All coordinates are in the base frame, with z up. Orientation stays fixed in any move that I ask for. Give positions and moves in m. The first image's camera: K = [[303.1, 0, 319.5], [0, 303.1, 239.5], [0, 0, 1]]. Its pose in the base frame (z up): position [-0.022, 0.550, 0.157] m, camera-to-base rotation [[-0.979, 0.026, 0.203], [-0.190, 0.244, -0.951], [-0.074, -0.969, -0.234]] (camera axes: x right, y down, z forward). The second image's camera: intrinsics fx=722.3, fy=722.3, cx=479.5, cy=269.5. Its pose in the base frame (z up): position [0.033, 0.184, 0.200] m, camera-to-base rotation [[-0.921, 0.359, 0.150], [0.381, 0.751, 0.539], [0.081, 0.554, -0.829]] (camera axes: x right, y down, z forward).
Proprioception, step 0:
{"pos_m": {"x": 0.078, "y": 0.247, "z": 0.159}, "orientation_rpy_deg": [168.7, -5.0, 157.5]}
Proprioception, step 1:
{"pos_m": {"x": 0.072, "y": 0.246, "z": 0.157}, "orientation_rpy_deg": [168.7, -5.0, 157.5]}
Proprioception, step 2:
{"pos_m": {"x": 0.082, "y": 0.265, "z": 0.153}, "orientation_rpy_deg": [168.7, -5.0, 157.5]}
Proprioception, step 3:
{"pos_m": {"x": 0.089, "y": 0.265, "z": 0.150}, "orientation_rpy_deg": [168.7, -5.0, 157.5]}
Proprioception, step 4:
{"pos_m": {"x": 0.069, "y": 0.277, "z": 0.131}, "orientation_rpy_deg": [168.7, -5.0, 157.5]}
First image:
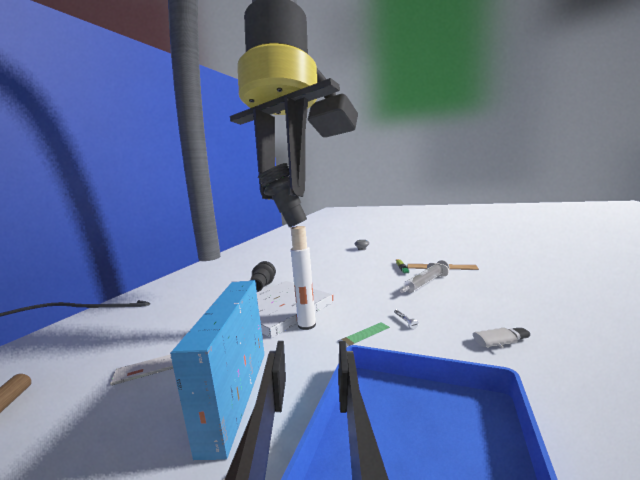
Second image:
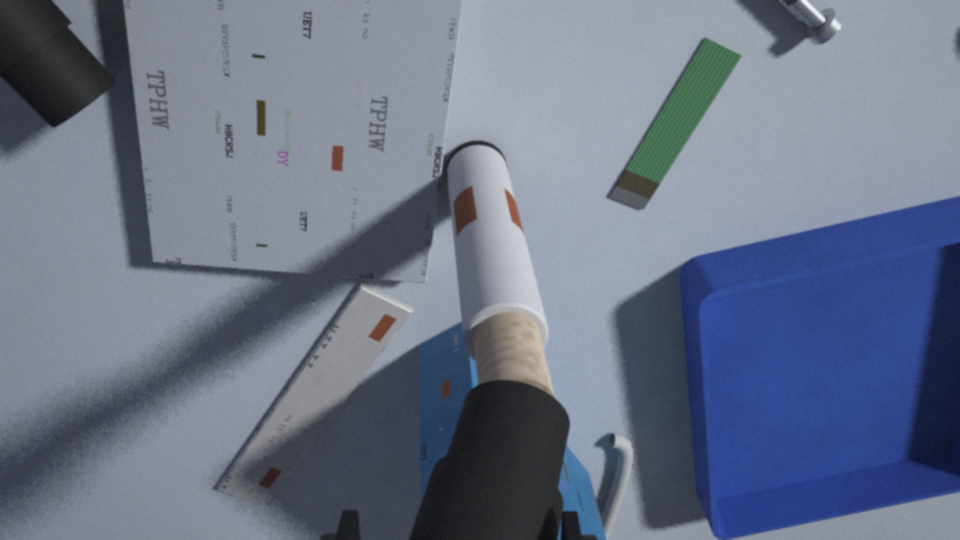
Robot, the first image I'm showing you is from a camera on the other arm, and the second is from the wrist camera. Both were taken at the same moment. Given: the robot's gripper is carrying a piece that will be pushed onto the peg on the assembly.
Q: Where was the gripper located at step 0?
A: {"x": 0.078, "y": 0.247, "z": 0.159}

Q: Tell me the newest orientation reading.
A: [168.7, -5.0, 157.5]

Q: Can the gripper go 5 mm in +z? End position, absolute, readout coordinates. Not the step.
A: {"x": 0.069, "y": 0.277, "z": 0.136}
